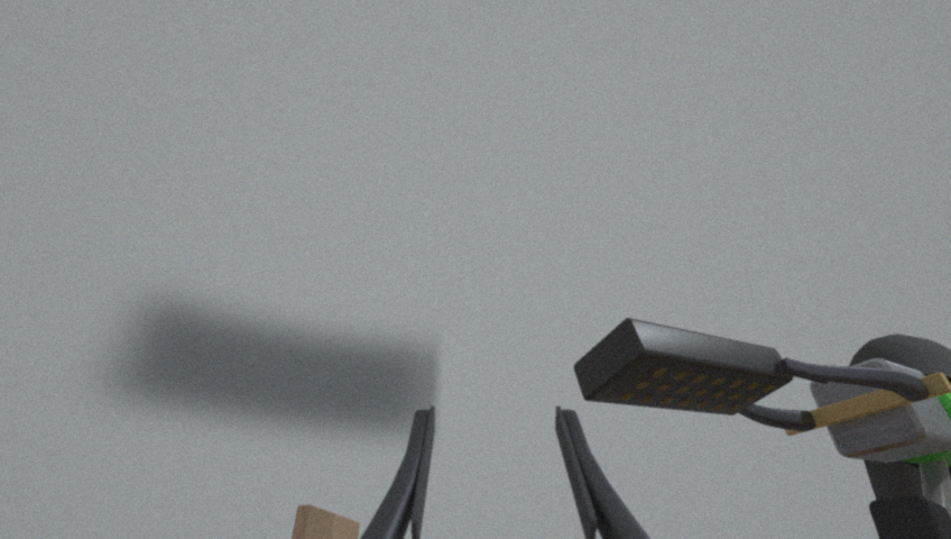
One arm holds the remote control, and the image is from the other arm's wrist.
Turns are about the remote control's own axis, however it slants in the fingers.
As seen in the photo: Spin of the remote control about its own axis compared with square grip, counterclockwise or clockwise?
counterclockwise

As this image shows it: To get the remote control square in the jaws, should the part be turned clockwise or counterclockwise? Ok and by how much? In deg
clockwise, 10°
